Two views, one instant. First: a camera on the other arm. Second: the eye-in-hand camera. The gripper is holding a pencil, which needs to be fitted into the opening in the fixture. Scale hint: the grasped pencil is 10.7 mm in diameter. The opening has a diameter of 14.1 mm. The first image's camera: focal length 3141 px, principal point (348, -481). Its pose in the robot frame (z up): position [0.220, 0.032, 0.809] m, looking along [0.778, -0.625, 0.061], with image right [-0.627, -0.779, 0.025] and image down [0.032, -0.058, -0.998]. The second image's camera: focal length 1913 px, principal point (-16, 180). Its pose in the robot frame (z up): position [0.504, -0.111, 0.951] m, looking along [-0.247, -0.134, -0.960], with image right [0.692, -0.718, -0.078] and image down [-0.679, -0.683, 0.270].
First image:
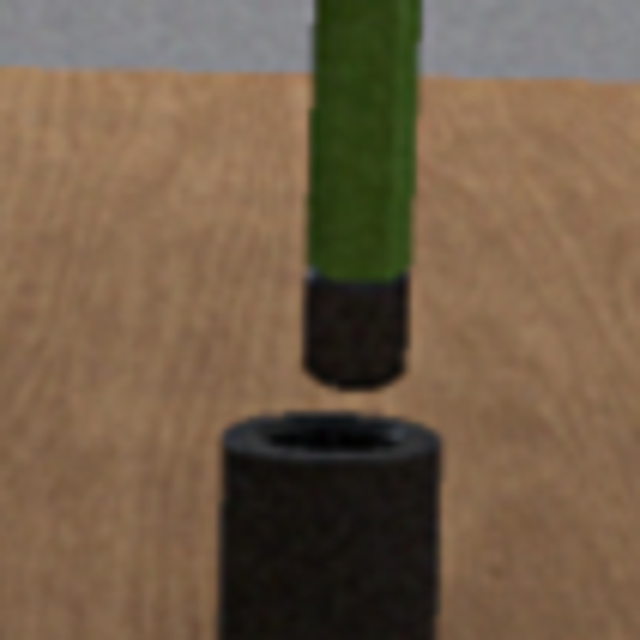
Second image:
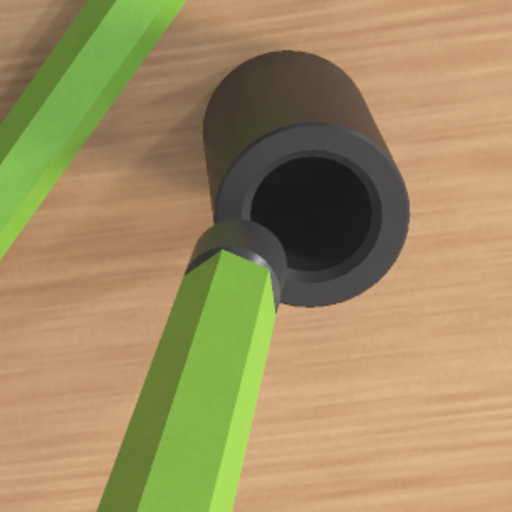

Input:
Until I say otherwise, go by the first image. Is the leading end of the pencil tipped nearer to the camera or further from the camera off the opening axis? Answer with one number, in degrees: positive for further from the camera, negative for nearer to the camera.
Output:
+8.5
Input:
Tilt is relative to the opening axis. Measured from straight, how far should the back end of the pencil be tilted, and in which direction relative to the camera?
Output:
8.5°, away from the camera
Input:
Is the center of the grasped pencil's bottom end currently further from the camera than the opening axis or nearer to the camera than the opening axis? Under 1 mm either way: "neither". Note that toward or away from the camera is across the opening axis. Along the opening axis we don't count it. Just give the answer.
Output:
Nearer
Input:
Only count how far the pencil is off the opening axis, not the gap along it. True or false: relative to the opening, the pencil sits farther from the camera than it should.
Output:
False
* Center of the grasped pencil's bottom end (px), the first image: (353, 376)
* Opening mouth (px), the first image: (332, 434)
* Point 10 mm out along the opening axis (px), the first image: (334, 334)
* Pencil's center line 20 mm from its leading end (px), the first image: (361, 178)
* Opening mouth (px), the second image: (311, 217)
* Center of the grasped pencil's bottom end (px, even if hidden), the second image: (239, 261)
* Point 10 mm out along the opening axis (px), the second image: (319, 242)
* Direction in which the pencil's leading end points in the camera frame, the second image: [0.22, -0.29, 0.93]
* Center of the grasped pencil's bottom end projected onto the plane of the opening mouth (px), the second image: (236, 240)
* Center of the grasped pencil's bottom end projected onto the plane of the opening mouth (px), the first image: (351, 455)
